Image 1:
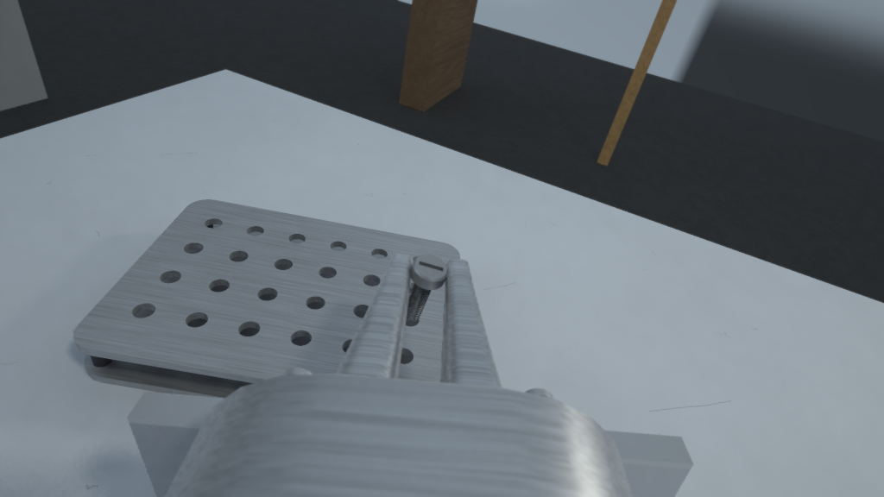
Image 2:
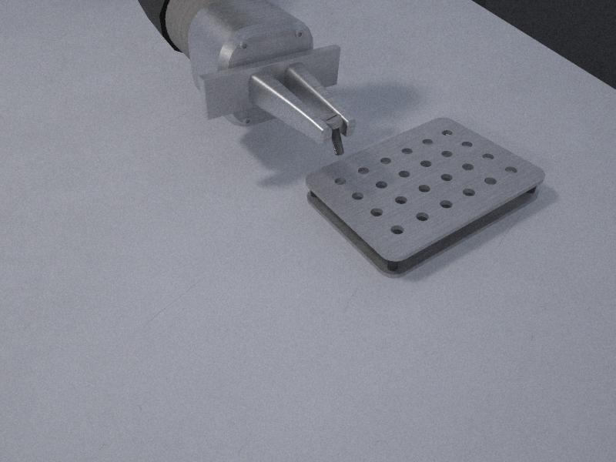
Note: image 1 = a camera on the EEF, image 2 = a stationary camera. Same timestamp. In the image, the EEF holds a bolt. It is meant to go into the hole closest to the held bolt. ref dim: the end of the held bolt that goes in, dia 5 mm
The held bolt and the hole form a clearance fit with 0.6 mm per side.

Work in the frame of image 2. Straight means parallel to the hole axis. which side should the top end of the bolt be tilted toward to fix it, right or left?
right

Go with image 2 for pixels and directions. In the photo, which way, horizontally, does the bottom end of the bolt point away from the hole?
Right

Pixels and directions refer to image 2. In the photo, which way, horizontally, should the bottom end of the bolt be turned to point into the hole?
Left
